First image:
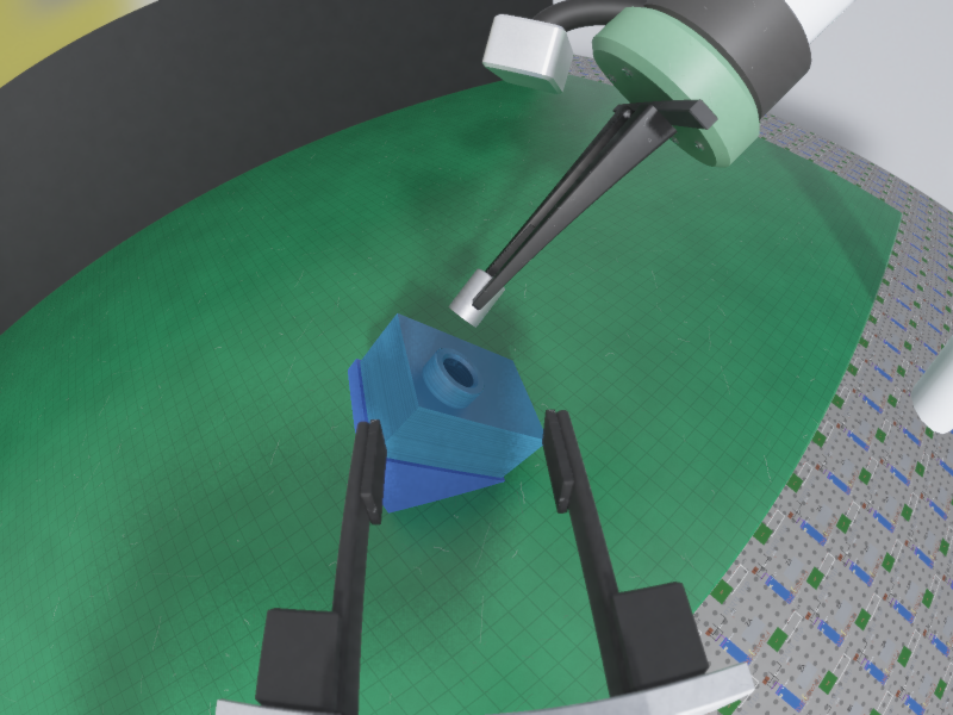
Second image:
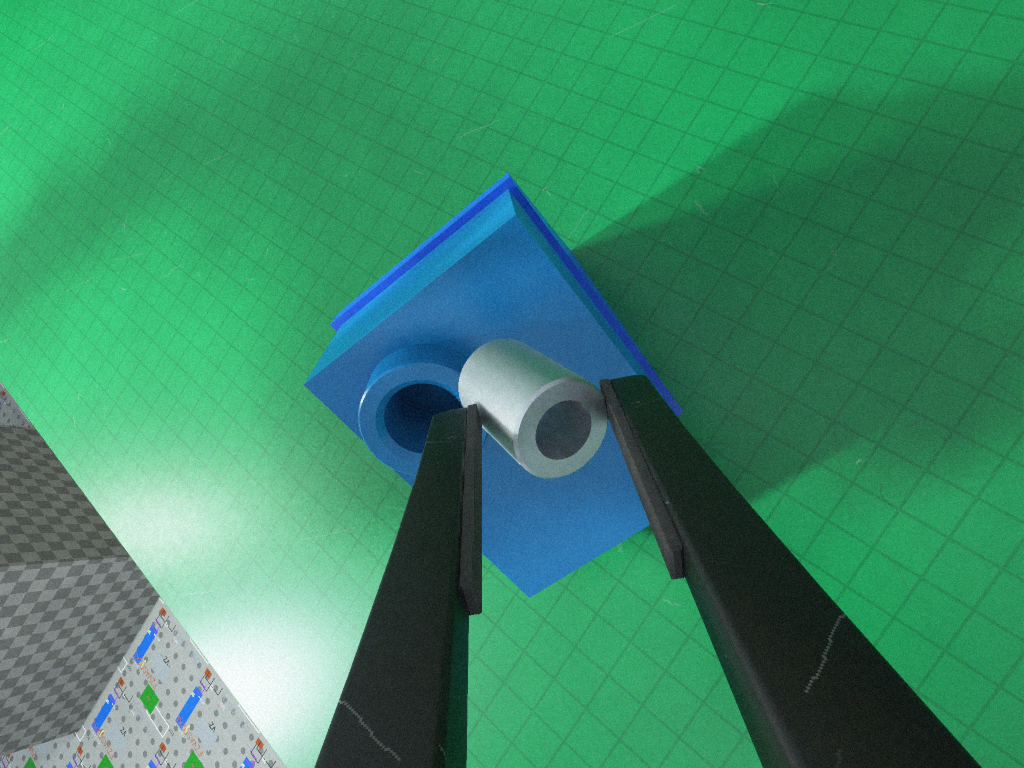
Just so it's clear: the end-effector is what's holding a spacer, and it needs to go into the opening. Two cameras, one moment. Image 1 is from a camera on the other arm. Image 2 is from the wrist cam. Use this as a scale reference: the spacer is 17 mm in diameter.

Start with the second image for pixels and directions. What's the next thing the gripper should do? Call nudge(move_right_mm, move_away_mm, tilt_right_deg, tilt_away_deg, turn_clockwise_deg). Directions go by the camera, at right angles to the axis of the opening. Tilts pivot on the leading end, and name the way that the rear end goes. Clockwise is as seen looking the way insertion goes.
nudge(-14.8, 17.7, -22, 7, 0)
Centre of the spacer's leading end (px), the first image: [462, 317]
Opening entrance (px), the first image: [460, 370]
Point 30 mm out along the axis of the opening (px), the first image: [502, 327]
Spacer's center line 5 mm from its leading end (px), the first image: [468, 309]
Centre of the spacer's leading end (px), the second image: [500, 382]
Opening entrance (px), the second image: [424, 423]
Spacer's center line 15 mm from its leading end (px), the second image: [537, 410]
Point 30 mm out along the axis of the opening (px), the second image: [408, 508]
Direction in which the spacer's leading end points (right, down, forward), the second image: [-0.43, -0.32, 0.85]
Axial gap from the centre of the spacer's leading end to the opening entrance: 1.3 cm
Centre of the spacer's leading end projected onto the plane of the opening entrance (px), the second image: [499, 354]
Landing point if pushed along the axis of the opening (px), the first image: [445, 335]
